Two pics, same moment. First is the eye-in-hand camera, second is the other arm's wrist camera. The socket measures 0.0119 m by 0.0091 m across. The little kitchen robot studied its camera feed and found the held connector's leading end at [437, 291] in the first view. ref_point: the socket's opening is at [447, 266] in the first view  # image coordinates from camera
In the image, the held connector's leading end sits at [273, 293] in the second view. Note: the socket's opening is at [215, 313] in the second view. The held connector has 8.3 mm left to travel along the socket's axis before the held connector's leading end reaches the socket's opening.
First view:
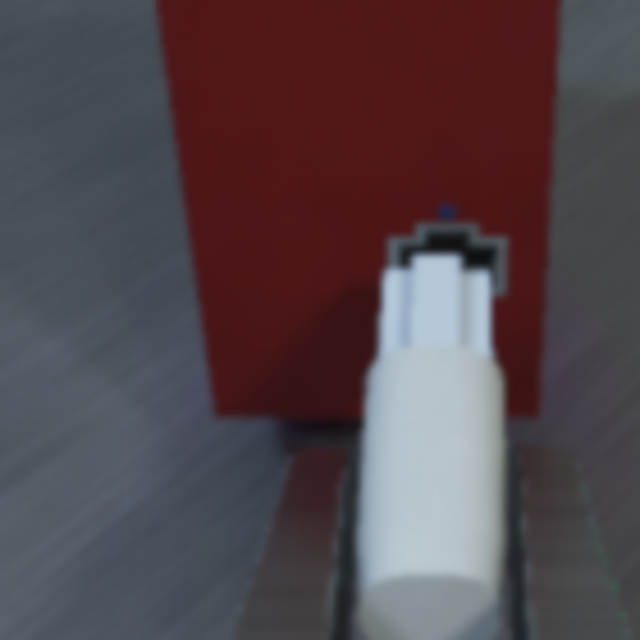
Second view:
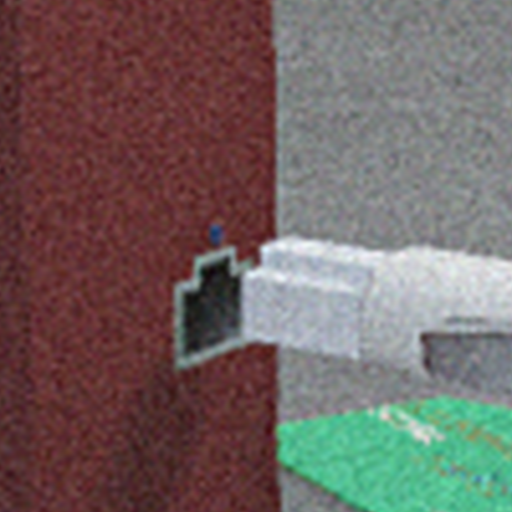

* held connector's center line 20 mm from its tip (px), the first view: [434, 421]
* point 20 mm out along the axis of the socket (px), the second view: [374, 338]
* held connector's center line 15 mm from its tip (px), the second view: [395, 314]
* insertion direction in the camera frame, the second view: [-0.85, -0.06, 0.52]
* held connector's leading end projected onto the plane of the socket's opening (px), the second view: [208, 284]
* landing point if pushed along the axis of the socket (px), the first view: [437, 245]
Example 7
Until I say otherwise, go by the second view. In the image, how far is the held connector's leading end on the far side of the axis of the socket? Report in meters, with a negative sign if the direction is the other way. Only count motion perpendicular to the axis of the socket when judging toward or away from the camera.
-0.0020
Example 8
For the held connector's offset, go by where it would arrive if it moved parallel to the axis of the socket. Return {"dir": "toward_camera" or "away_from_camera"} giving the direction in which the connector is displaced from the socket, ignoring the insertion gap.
{"dir": "toward_camera"}
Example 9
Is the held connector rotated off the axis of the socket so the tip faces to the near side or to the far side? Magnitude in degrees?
0°
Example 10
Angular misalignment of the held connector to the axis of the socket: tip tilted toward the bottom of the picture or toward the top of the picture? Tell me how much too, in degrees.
1° up
